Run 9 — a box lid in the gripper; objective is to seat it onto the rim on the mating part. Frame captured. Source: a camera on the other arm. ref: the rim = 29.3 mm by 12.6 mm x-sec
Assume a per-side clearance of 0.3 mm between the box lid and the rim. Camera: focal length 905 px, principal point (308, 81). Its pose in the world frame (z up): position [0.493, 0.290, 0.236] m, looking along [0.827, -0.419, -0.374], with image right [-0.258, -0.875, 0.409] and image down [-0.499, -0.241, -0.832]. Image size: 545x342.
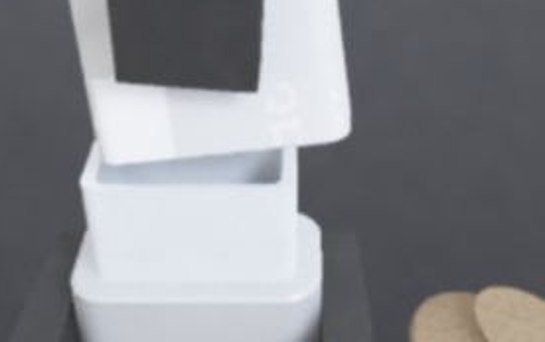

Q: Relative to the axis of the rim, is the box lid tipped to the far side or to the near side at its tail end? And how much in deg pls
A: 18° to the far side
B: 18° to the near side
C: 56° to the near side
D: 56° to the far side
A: A
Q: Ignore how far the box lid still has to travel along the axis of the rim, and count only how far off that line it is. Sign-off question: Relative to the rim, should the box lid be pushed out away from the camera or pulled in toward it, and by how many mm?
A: Out away from the camera, 4.5 mm
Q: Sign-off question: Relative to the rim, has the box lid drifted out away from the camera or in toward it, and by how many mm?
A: In toward the camera, 4.5 mm
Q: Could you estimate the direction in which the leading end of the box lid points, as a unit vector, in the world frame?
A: [-0.32, -0.44, -0.84]
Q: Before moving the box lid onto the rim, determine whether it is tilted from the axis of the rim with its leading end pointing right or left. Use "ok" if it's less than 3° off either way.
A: right
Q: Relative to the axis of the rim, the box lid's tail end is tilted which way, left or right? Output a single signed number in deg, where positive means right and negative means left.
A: -5
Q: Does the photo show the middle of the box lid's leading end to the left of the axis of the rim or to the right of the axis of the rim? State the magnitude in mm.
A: 5.3 mm right
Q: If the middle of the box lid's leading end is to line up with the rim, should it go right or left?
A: left
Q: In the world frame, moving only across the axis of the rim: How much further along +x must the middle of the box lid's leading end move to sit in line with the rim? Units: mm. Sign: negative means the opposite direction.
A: 5.1
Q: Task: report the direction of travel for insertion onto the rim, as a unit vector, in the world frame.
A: [0.00, -0.42, -0.91]
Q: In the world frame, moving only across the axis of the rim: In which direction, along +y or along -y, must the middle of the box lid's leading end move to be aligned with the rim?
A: +y
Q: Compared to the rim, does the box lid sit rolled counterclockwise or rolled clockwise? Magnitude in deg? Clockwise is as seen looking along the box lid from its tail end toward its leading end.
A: 2° clockwise
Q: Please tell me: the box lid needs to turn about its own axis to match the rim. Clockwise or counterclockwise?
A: counterclockwise
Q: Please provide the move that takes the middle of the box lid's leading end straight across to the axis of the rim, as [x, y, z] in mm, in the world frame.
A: [5.1, 4.2, -2.0]
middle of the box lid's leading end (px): (228, 135)
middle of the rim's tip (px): (191, 160)
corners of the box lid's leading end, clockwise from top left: (125, 130), (350, 106), (349, 141), (94, 168)
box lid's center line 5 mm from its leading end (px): (223, 99)
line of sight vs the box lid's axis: 74°
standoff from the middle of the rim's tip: 6.9 mm
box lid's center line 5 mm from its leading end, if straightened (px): (227, 104)
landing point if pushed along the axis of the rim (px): (231, 177)
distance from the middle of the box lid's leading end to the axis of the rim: 6.9 mm
